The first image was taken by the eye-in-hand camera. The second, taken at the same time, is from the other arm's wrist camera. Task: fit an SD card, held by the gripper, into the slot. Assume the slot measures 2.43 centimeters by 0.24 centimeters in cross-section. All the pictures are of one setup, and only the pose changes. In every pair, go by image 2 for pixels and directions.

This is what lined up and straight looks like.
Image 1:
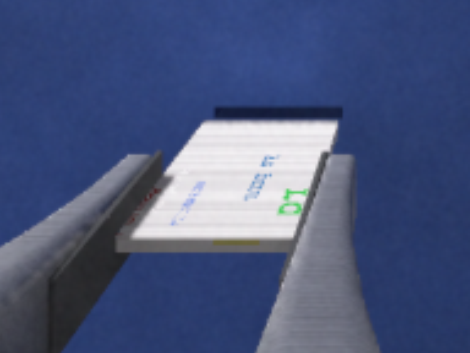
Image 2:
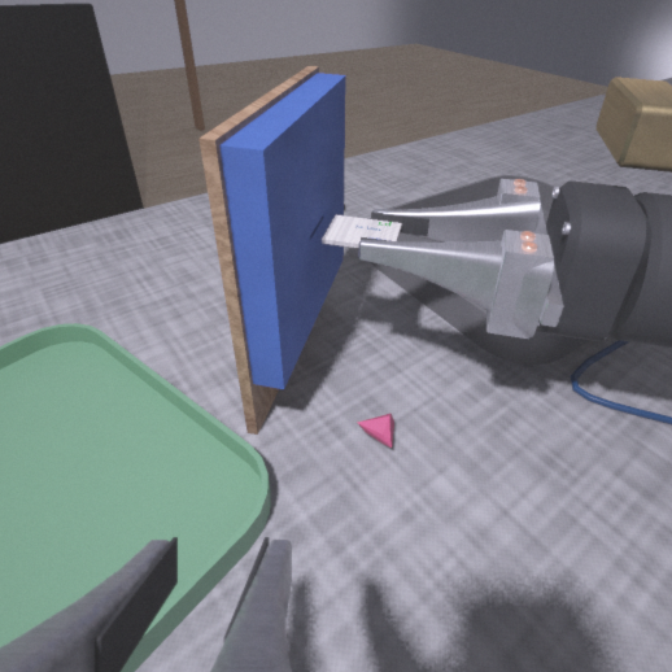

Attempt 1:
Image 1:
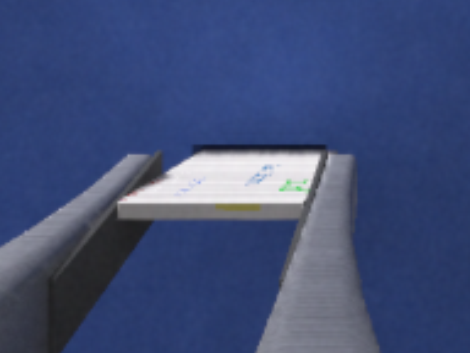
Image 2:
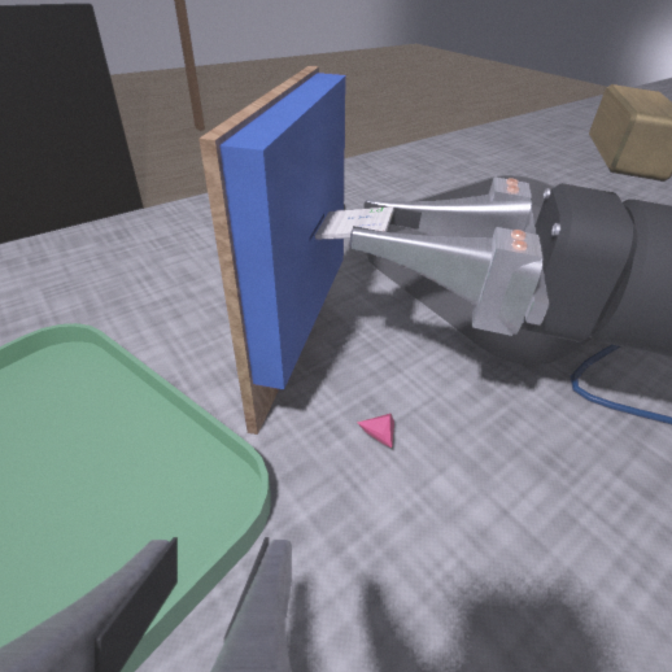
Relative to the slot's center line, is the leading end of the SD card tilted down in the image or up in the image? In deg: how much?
Down, 11 degrees
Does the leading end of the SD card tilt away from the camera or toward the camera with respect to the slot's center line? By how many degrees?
Away, 6 degrees
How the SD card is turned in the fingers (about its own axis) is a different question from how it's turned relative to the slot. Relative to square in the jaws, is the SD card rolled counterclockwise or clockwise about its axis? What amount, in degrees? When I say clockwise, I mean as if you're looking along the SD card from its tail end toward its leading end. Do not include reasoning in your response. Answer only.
0 degrees
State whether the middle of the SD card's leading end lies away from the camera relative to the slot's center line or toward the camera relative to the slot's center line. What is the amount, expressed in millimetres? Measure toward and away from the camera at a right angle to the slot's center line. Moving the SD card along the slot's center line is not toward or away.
Away, 2.2 mm
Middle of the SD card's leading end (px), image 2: [322, 225]
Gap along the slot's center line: 1.8 mm

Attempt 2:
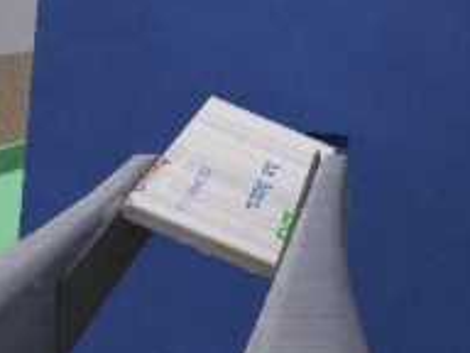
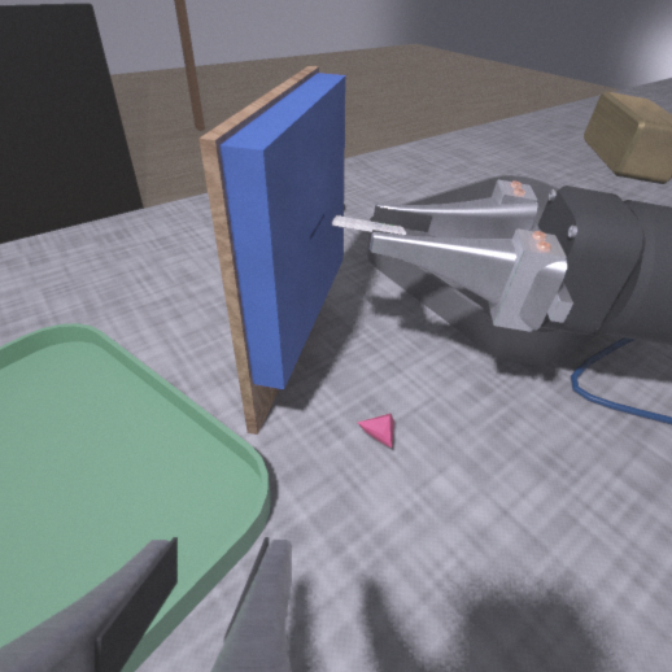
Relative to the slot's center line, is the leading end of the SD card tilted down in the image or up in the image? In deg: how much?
Up, 2 degrees
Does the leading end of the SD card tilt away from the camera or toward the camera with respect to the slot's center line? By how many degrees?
Toward, 10 degrees
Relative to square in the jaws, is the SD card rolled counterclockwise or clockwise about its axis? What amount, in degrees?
Clockwise, 23 degrees
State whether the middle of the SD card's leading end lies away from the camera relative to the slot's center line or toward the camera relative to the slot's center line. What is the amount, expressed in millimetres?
Toward, 2.3 mm
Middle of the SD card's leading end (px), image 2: [334, 220]
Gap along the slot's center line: 8.3 mm

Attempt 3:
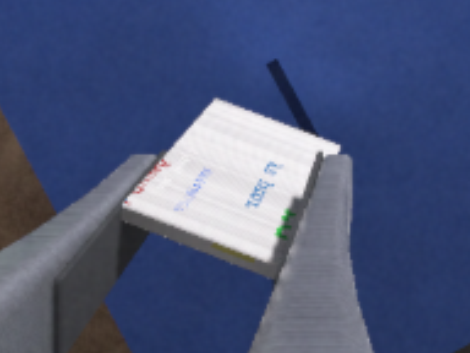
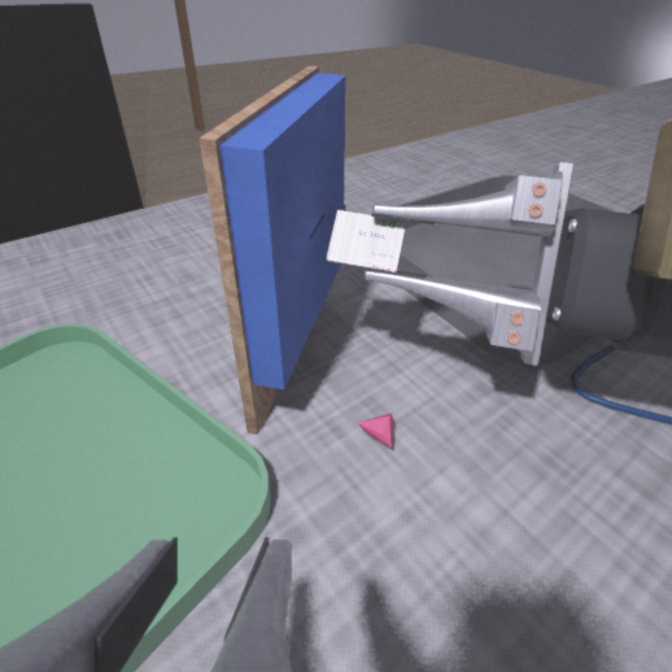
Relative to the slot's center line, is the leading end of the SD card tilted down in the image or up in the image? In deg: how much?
Up, 2 degrees
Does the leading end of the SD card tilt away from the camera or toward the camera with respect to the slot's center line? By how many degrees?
0 degrees
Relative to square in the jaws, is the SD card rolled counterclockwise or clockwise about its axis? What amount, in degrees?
Clockwise, 20 degrees
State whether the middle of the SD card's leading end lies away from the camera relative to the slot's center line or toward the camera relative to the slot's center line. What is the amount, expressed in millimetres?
Toward, 1.8 mm
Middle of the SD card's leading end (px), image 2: [332, 235]
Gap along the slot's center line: 8.0 mm

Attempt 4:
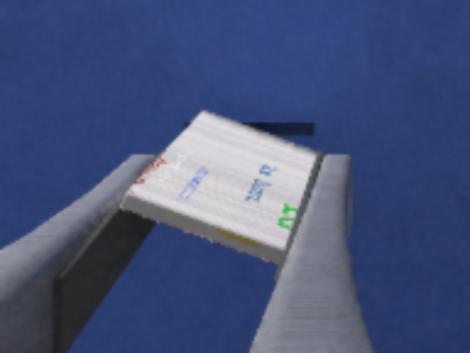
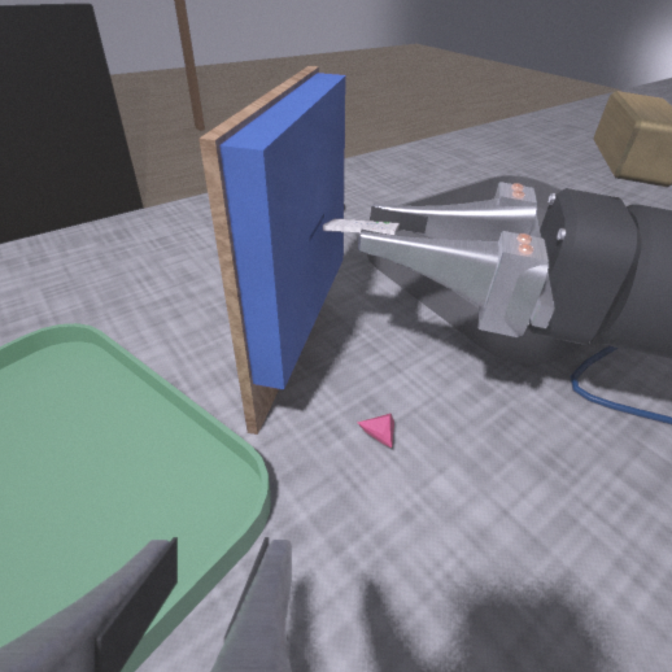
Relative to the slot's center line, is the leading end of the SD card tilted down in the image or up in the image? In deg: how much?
Down, 3 degrees
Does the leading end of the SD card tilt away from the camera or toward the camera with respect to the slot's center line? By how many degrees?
Toward, 1 degree
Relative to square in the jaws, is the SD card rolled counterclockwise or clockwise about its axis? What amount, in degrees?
Clockwise, 20 degrees
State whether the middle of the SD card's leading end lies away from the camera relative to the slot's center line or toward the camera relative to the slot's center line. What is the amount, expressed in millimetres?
Away, 3.4 mm
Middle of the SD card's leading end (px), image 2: [328, 224]
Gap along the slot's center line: 4.4 mm
